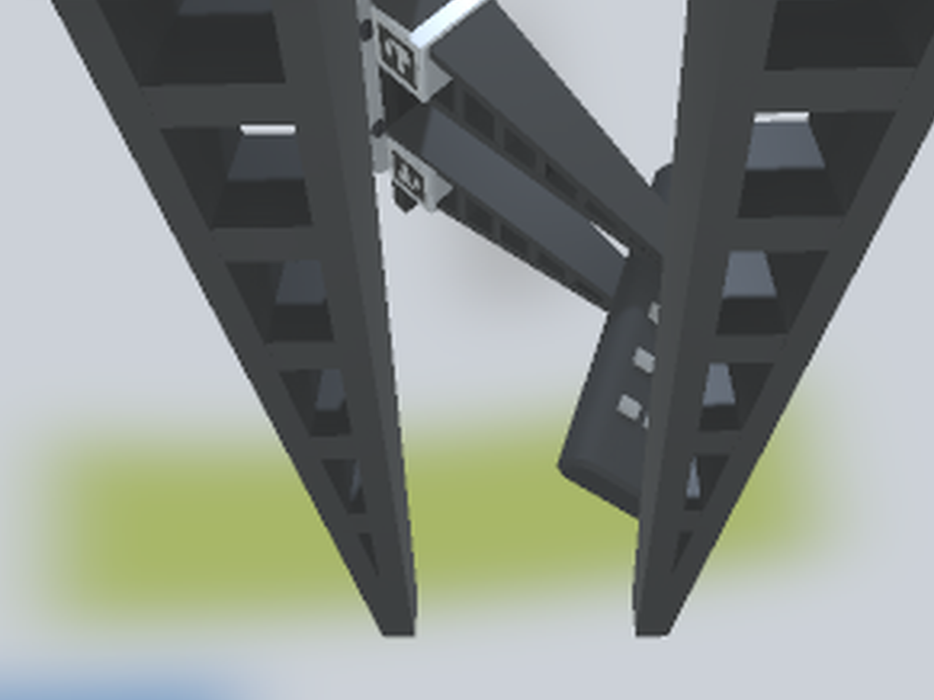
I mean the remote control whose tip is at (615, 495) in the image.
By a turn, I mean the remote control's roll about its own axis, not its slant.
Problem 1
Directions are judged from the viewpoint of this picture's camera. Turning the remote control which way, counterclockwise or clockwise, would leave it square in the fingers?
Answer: Counterclockwise

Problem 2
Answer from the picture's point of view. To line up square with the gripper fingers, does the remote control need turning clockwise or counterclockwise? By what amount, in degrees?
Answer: 32 deg counterclockwise

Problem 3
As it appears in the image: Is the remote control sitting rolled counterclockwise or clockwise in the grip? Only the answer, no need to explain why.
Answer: Clockwise
